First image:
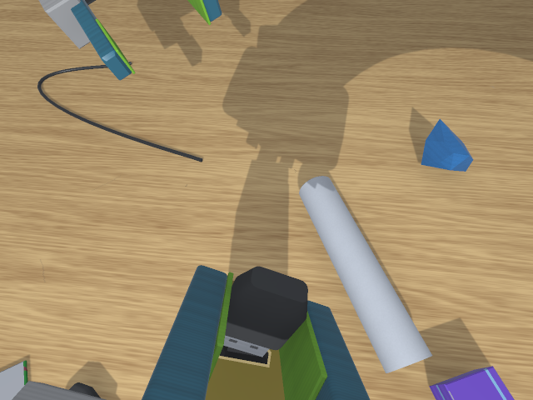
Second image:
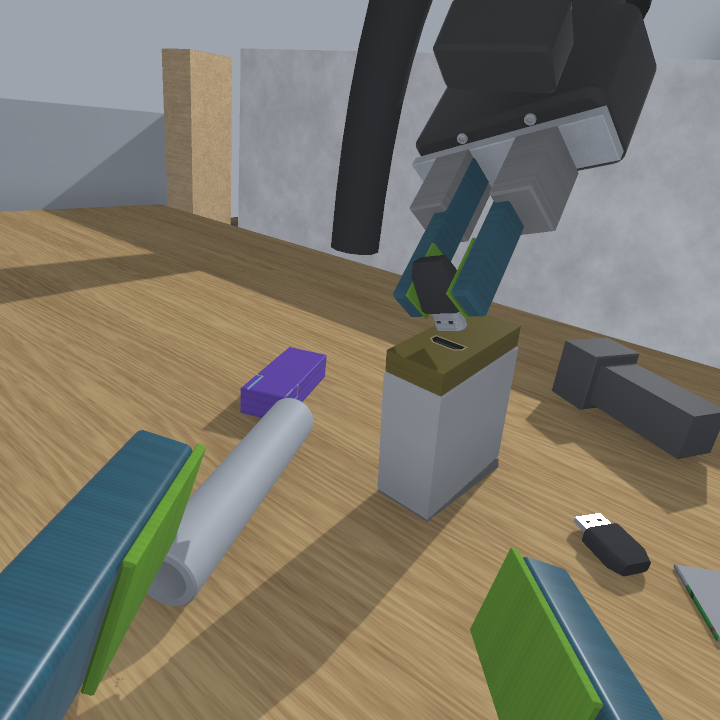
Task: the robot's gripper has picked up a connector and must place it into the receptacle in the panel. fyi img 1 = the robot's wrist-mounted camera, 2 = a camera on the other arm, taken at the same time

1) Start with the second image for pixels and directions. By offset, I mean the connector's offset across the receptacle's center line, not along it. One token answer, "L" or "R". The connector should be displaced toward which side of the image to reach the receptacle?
L
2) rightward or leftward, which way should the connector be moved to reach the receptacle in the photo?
leftward
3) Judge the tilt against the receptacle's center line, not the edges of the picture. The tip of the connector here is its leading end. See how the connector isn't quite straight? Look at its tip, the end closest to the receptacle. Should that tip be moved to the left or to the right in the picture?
Left
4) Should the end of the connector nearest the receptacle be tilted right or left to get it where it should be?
left
